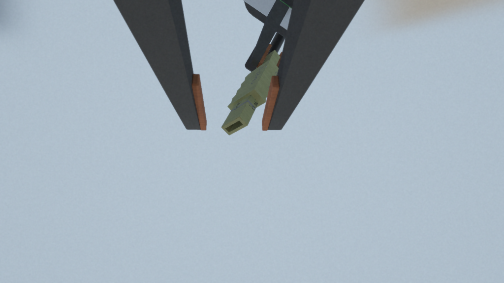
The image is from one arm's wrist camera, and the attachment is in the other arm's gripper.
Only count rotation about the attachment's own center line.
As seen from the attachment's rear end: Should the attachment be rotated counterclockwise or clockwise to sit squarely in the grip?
clockwise

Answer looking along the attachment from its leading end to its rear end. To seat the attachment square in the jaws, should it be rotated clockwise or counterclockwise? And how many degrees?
counterclockwise, 20°

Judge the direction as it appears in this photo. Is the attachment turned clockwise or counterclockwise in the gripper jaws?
clockwise
